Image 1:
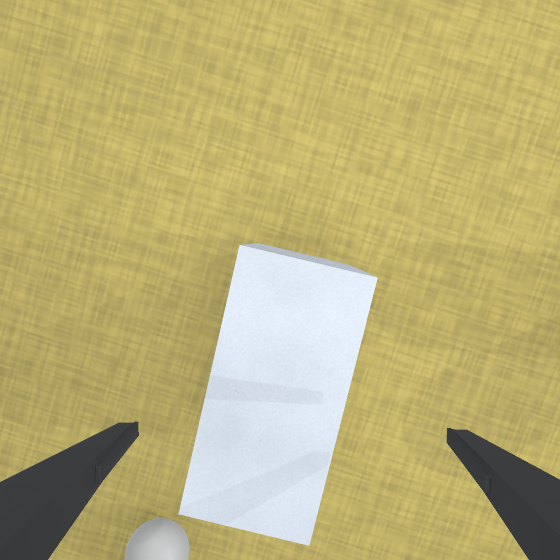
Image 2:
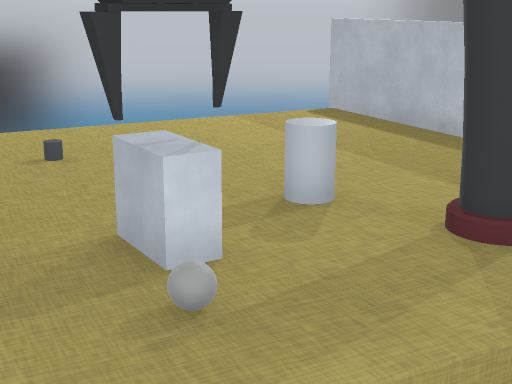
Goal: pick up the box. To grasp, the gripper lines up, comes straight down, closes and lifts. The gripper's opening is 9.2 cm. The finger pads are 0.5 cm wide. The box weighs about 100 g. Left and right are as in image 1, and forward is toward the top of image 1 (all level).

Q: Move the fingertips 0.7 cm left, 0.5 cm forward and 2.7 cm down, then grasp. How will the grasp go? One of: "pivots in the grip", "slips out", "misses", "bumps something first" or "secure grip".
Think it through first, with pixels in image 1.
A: Open fingertips: (144, 385) and (402, 390)
Their height above the table: 8.2 cm
Way in: clear.
The fingers overlap it by 0.4 cm from their tips.
Width at the pads: 4.9 cm
Once gripped, the pads press on it about 10° from head-on.
Weight: about 100 g
Center of mass: (279, 366), 0.3 cm horizontally from the middle of where it's gripped
The pads can hold that.
Answer: secure grip

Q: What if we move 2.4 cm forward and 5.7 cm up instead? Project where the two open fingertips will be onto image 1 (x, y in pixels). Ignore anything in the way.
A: (29, 426) and (558, 437)
